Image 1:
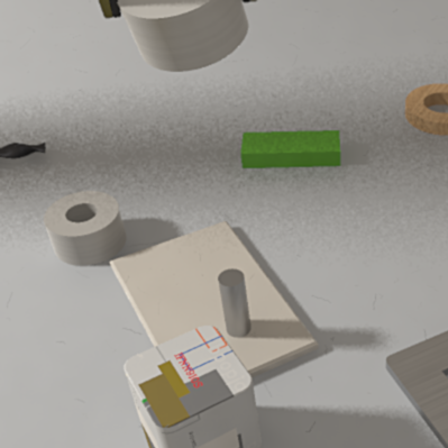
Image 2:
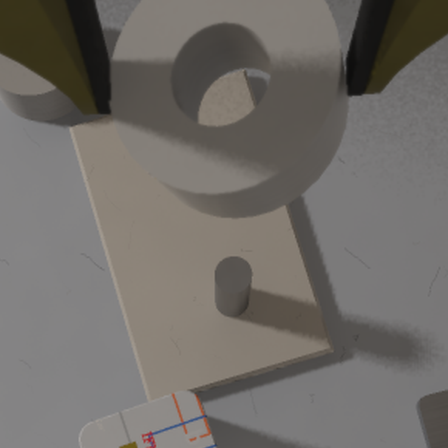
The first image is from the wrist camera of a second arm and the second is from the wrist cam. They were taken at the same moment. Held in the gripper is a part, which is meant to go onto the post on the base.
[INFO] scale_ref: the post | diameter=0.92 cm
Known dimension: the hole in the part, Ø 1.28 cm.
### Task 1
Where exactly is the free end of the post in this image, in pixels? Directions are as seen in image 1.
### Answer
x=231, y=277
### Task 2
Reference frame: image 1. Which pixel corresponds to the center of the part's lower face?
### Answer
x=194, y=36
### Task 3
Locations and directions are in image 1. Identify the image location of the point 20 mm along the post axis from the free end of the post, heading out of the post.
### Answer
x=224, y=233
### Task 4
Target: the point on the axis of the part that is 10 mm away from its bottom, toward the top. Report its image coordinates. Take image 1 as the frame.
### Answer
x=182, y=3
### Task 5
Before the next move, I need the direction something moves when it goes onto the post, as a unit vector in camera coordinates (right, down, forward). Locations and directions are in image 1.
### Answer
[-0.01, 0.73, 0.68]
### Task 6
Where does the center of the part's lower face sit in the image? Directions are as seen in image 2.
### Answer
x=241, y=113
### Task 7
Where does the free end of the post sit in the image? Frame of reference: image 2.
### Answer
x=233, y=274
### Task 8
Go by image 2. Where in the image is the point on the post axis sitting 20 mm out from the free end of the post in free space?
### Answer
x=234, y=250
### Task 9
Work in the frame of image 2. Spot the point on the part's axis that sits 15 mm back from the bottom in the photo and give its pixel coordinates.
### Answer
x=221, y=77
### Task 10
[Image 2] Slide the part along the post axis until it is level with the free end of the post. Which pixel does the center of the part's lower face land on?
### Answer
x=233, y=279
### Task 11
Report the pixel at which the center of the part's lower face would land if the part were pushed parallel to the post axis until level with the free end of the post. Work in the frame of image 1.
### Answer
x=231, y=279
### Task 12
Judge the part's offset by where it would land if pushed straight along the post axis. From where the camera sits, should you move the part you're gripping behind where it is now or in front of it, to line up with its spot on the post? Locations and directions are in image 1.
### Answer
Behind
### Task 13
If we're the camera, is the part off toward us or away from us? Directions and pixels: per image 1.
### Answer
toward us
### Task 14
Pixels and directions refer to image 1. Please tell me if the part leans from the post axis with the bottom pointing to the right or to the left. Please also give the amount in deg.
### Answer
right, 11°
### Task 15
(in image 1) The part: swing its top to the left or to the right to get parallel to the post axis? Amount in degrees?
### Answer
right, 11°
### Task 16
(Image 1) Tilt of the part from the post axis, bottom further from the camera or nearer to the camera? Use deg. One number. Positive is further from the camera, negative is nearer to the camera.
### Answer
+8
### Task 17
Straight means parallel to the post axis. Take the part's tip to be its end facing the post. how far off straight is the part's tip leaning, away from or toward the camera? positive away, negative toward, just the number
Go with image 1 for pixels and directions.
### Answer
+8°
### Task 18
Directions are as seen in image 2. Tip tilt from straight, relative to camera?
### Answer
8° away from the camera.
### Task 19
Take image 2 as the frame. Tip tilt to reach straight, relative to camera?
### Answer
8° toward the camera.
